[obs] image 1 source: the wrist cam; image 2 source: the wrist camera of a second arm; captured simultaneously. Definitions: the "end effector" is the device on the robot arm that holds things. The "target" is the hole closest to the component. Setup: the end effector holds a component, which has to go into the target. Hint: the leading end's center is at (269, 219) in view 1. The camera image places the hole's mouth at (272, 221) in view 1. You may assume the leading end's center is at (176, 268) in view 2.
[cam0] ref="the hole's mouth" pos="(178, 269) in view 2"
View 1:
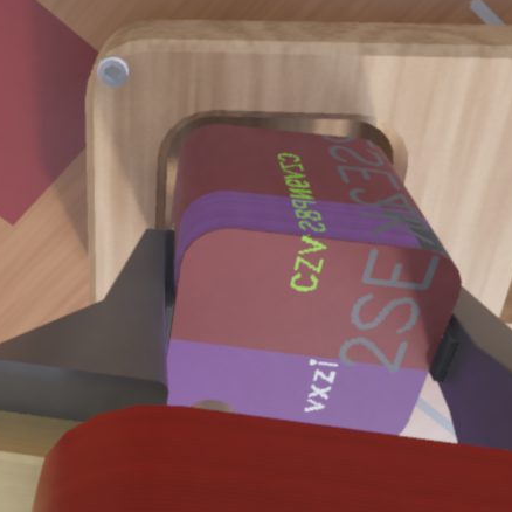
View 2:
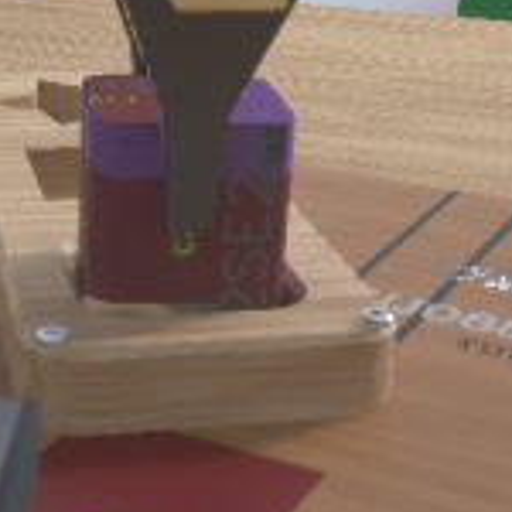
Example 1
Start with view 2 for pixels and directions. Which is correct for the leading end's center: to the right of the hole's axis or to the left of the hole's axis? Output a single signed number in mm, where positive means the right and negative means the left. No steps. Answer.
-0.5
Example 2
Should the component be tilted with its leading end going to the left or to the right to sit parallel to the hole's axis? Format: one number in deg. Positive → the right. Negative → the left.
1
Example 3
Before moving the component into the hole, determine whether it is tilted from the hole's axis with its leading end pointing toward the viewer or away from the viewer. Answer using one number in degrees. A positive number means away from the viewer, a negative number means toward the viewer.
0
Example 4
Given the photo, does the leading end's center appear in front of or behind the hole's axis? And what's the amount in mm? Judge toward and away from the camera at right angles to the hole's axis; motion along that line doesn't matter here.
1.0 mm in front
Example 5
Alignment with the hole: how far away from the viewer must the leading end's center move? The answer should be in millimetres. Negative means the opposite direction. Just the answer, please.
1.0
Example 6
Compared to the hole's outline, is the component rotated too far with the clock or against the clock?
with
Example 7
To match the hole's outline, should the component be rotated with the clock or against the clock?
against
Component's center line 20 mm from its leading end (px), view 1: (284, 281)
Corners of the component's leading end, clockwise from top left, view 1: (183, 119), (396, 141), (345, 308), (161, 286)
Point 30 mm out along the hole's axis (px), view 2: (183, 127)
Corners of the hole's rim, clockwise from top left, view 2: (61, 239), (252, 230), (309, 303), (92, 315)
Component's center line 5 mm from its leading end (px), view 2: (177, 245)
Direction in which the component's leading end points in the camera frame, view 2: [-0.03, 0.93, 0.36]
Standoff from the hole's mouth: 0.6 mm
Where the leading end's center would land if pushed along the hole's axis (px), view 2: (176, 271)
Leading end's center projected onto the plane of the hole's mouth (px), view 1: (269, 217)
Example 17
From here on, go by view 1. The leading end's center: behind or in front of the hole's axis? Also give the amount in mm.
0.9 mm in front
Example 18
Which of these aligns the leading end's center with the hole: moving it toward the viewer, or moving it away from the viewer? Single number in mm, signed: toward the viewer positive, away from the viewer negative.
-0.9
